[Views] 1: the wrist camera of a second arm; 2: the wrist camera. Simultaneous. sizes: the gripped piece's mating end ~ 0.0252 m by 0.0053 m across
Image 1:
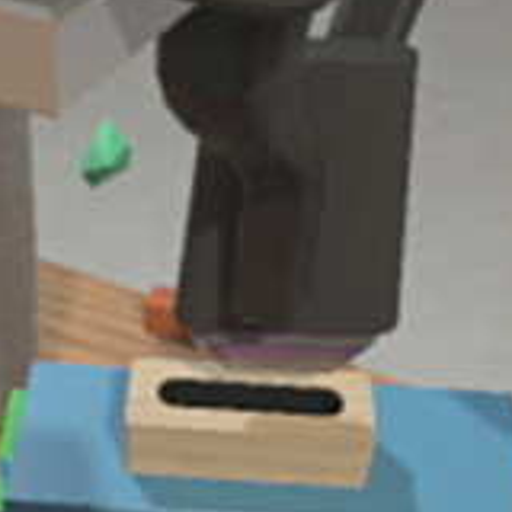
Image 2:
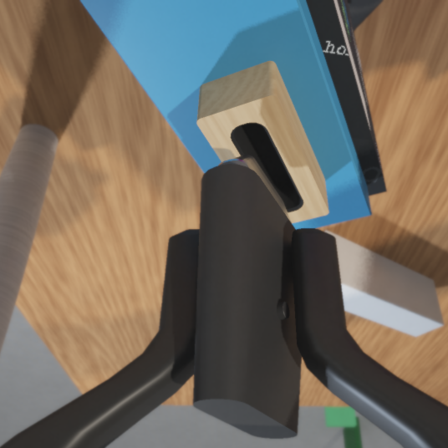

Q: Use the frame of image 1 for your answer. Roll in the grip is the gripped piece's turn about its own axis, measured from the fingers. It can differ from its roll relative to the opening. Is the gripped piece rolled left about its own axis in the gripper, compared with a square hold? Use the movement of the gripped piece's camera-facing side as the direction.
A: no
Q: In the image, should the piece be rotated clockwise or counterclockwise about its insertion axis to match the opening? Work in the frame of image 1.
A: clockwise
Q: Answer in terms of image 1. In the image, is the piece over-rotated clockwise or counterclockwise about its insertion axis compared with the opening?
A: counterclockwise
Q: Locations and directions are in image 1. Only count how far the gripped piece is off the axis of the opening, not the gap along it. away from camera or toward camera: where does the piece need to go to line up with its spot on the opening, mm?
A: toward camera, 0.9 mm
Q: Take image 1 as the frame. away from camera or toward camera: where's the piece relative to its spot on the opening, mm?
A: away from camera, 0.9 mm
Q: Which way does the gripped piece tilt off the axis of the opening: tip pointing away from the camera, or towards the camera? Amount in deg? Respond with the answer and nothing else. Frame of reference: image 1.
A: 3° towards
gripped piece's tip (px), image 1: (280, 366)
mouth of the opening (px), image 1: (251, 397)
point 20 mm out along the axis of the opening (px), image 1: (265, 275)
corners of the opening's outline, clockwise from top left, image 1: (162, 378), (339, 390), (341, 416), (160, 404)
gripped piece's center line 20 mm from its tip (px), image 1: (295, 233)
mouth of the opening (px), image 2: (270, 172)
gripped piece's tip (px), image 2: (260, 182)
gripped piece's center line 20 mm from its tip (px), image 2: (256, 278)
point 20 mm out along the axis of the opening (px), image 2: (273, 259)
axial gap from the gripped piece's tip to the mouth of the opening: 5.3 mm
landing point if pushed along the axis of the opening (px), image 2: (260, 161)
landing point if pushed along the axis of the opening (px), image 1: (276, 396)
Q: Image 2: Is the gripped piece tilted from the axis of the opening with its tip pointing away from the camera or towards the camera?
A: towards
